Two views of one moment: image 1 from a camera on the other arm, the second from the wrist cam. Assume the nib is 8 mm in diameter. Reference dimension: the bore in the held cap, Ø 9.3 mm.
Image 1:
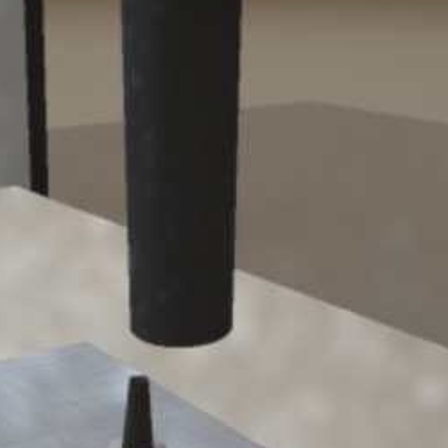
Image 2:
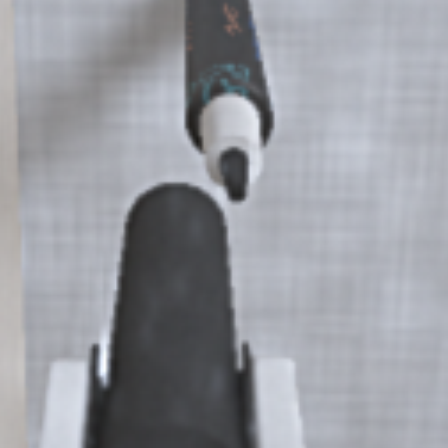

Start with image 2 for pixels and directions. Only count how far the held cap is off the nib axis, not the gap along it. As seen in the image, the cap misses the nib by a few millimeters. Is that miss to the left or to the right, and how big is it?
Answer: To the left, 7.1 mm

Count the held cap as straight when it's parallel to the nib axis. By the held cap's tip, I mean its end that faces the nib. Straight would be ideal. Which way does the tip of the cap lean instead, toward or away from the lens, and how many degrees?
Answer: Away from the lens, 3°

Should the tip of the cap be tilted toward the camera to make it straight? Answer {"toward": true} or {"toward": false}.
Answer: {"toward": true}
